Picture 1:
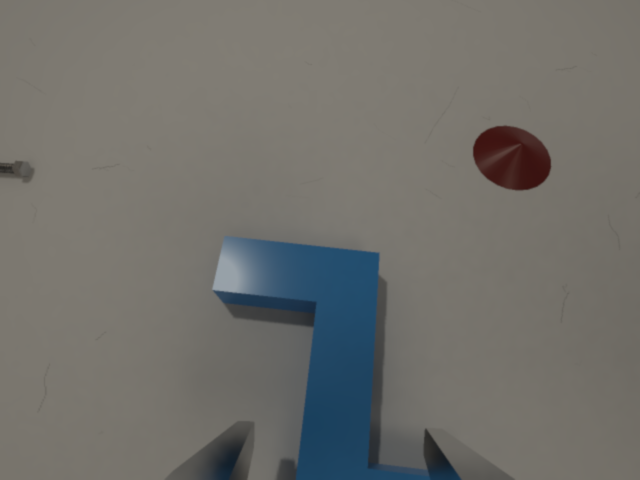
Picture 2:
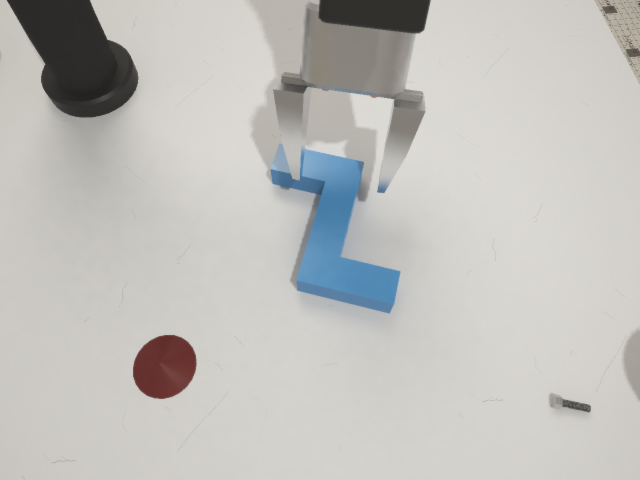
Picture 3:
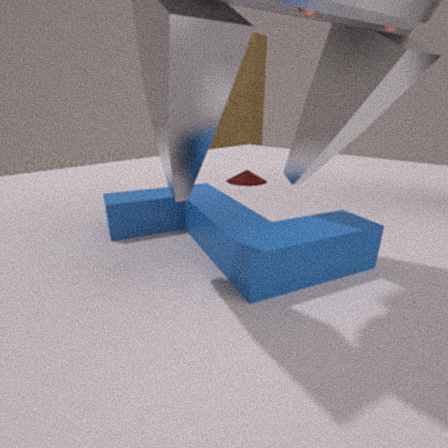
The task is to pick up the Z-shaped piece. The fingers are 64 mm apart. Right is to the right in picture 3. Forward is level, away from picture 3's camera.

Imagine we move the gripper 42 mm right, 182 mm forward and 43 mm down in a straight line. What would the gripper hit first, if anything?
The Z-shaped piece
